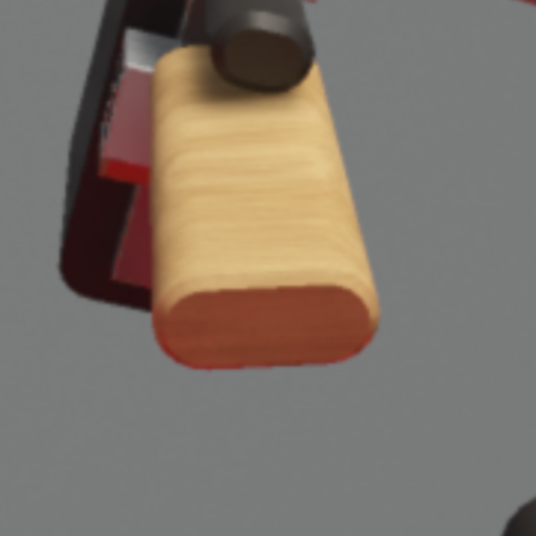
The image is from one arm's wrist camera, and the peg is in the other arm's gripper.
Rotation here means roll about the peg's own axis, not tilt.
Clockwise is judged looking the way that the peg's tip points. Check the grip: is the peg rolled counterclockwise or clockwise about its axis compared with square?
clockwise

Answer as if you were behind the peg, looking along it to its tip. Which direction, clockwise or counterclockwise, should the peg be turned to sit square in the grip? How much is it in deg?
counterclockwise, 18°

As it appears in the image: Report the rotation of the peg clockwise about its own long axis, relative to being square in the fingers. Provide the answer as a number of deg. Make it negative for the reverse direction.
-18
